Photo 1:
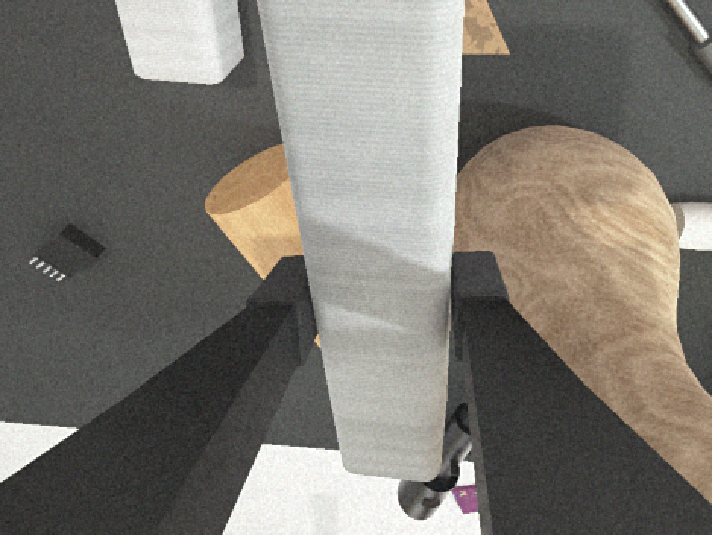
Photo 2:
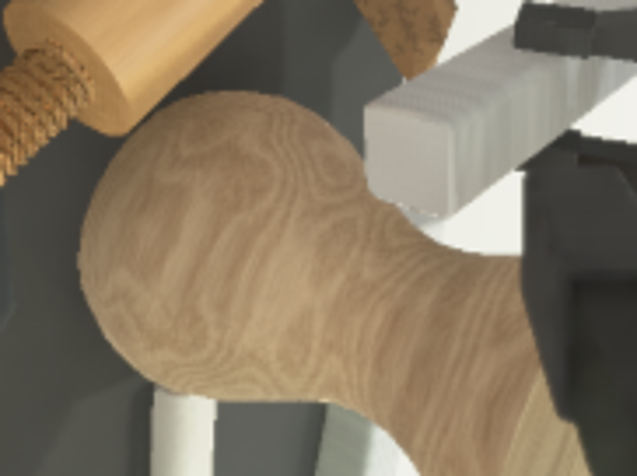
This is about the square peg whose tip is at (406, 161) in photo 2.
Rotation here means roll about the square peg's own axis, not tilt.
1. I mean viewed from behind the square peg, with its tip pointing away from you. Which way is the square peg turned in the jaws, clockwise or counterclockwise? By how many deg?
7 deg clockwise
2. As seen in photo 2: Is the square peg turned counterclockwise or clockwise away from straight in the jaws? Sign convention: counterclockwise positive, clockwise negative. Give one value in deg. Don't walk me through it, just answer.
7
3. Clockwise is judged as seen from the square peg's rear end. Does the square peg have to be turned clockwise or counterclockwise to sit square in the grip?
counterclockwise
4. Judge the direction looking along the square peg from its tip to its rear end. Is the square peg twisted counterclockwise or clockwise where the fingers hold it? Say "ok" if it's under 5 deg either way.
counterclockwise
